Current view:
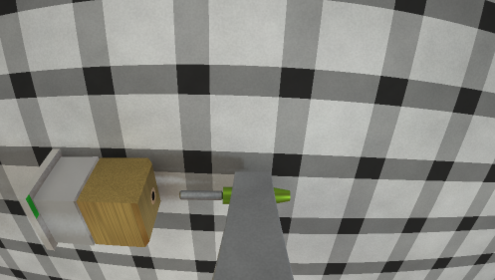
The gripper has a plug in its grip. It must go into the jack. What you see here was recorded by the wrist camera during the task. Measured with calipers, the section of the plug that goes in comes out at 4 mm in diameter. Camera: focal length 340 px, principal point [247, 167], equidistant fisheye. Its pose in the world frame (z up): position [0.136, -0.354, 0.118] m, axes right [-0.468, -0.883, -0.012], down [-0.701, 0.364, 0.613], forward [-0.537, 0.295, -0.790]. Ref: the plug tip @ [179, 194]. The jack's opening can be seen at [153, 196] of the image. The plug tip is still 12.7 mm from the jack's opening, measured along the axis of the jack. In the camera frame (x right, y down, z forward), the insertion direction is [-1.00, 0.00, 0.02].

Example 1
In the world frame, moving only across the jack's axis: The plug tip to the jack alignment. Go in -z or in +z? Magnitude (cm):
-z, 0.23 cm
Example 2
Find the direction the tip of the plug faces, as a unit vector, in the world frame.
[0.52, 0.85, 0.07]
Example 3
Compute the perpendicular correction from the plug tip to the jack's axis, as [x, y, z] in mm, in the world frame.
[-2.6, 1.3, -2.3]
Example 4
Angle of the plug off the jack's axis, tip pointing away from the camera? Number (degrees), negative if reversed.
-5.7
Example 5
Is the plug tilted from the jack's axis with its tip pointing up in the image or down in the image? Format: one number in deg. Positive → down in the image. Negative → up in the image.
-0.3
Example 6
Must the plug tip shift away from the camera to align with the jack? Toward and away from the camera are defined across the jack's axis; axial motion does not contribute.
yes
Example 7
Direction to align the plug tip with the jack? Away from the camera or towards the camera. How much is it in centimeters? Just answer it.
away, 0.37 cm
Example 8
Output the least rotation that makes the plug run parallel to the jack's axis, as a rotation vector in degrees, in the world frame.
[-4, 2, 4]
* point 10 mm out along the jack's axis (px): [175, 196]
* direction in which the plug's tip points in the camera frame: [-1.00, -0.01, -0.08]
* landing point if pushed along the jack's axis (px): [150, 194]
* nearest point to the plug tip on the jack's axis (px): [181, 196]
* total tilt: 5.7 degrees
